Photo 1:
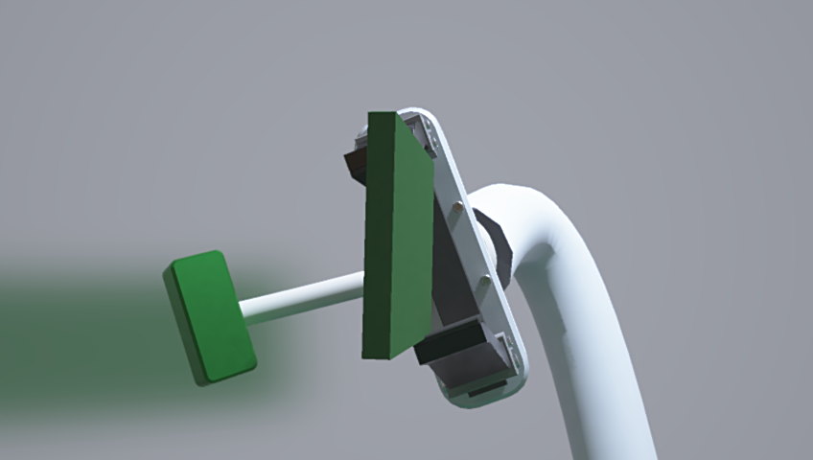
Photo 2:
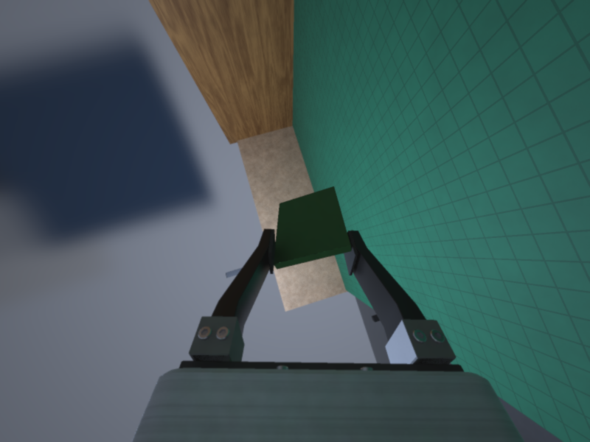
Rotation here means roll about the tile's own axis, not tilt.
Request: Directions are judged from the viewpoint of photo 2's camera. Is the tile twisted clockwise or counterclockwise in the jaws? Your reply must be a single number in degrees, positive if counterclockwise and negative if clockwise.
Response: +21.6

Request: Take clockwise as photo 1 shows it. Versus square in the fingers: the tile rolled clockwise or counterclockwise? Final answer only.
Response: clockwise

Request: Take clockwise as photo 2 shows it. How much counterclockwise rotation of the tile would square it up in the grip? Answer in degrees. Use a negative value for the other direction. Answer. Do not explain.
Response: -21.6
